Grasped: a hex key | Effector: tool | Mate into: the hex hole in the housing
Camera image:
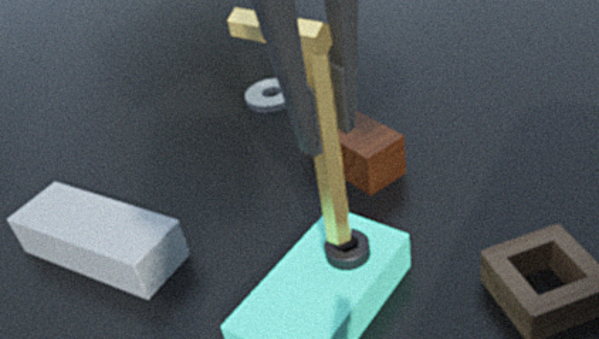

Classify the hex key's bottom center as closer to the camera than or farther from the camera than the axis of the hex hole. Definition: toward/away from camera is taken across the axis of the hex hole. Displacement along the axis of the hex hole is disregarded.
farther

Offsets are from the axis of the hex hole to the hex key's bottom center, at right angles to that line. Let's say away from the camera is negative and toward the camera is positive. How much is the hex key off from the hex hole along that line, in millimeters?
-2 mm

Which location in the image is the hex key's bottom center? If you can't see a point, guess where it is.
(339, 236)

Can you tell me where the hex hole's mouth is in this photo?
(346, 243)

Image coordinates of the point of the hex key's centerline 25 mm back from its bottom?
(331, 182)

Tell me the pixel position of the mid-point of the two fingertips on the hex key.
(328, 139)

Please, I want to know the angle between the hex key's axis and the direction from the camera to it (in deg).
47

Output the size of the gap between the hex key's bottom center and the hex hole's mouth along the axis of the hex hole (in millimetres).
2

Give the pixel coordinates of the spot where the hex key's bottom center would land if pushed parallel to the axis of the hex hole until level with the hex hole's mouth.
(340, 241)

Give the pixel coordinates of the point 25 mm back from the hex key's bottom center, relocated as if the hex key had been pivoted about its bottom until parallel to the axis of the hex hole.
(331, 182)
